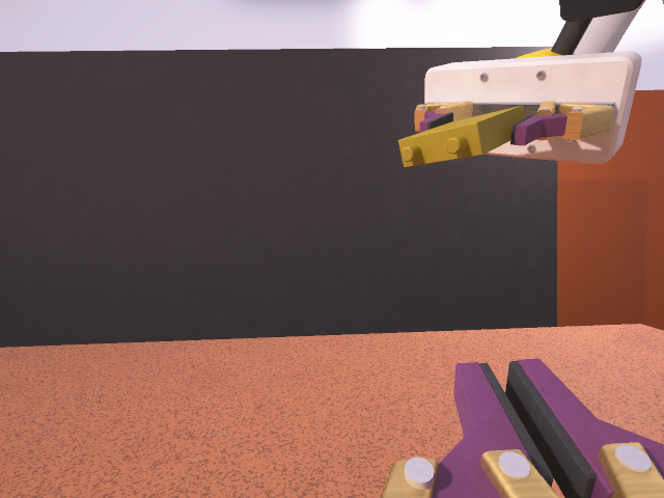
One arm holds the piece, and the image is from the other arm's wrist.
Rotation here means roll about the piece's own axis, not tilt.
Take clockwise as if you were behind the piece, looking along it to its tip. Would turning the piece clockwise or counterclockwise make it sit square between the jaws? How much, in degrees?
14 deg counterclockwise

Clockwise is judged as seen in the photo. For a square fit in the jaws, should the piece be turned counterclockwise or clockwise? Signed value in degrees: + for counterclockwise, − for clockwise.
-14
